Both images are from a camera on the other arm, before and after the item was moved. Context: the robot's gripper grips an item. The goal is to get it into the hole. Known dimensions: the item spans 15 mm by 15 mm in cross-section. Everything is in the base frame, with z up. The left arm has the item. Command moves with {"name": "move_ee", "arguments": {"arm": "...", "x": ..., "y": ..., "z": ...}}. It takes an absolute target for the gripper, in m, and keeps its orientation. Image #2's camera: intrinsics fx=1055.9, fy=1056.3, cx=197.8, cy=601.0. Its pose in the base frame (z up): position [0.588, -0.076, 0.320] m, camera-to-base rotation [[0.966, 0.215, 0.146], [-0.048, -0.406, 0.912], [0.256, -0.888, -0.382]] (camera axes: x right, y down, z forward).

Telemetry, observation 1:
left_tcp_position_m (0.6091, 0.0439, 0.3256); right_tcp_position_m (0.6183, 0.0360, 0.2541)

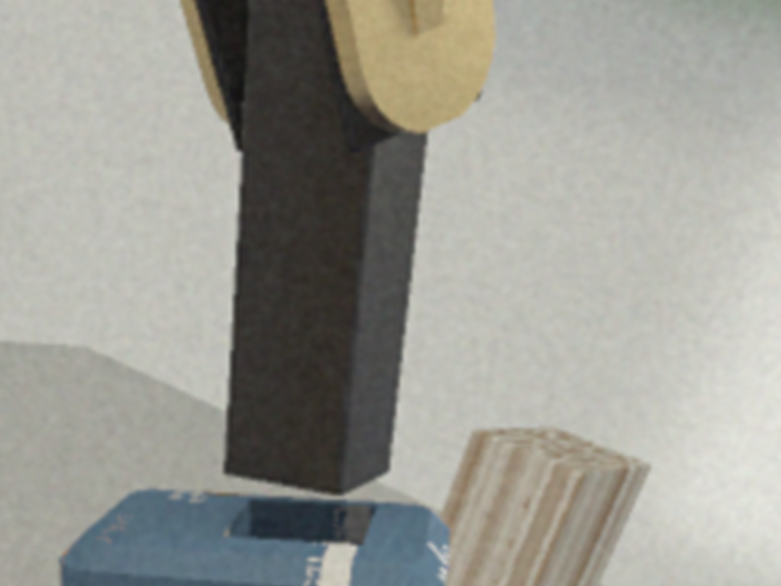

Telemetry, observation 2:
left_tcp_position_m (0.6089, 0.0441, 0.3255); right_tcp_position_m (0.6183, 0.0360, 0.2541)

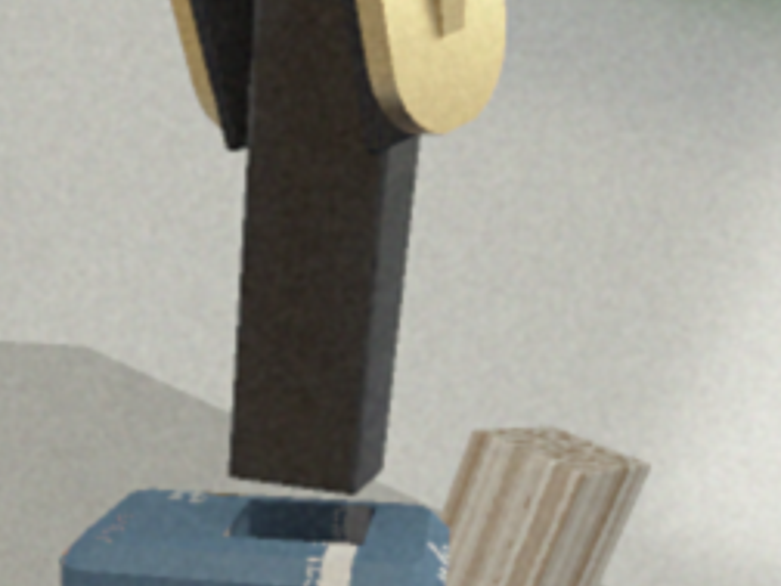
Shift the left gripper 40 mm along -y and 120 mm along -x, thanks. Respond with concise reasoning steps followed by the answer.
Now at (0.6089, 0.0441, 0.3255)
Move by (-0.1200, -0.0400, 0.0000)
x: 0.6089 - 0.1200 = 0.4889
y: 0.0441 - 0.0400 = 0.0041
z: 0.3255 + 0.0000 = 0.3255
Final answer: {"name": "move_ee", "arguments": {"arm": "left", "x": 0.4889, "y": 0.0041, "z": 0.3255}}
